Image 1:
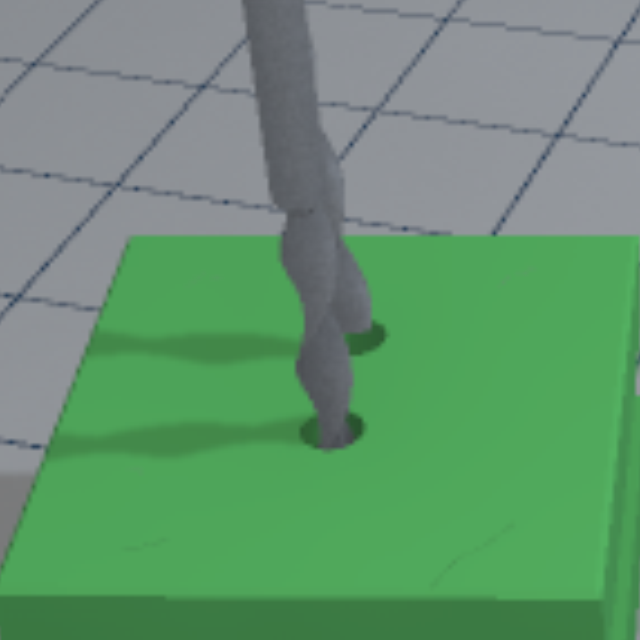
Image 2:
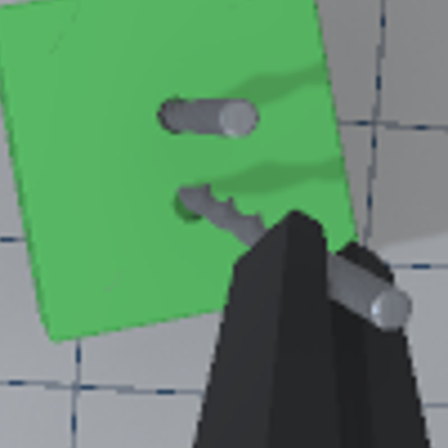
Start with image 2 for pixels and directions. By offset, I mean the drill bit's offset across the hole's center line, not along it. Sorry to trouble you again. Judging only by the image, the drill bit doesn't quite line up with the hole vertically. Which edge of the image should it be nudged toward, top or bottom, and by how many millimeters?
Bottom, 1.2 mm
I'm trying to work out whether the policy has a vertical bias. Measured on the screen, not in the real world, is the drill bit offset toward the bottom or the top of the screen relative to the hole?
Top
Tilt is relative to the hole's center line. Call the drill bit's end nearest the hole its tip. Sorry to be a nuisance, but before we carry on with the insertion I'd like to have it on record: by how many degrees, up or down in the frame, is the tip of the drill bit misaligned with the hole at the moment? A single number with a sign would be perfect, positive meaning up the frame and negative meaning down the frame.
+7°
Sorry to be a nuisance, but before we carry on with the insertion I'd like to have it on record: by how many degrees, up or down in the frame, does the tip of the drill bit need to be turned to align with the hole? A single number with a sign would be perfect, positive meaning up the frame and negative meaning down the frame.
-7°
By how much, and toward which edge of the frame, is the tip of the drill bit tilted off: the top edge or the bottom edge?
7° toward the top edge
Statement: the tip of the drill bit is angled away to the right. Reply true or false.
false
